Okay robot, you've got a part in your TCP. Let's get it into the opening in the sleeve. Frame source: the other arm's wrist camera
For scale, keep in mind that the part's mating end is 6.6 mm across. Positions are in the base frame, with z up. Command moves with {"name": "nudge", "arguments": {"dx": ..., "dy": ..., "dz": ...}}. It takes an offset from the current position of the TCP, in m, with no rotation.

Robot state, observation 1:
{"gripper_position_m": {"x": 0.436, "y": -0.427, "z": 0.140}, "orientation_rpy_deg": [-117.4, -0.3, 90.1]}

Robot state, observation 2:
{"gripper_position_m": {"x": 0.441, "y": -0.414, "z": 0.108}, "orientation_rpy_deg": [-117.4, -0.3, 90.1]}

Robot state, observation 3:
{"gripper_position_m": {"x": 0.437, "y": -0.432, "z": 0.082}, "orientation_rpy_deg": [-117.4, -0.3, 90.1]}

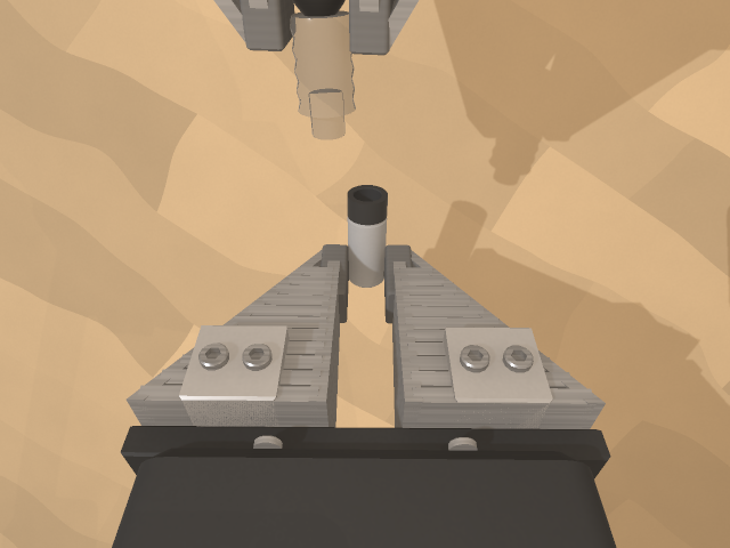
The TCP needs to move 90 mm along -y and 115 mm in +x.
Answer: {"name": "nudge", "arguments": {"dx": 0.115, "dy": -0.090, "dz": 0.000}}

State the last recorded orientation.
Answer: [-117.4, -0.3, 90.1]
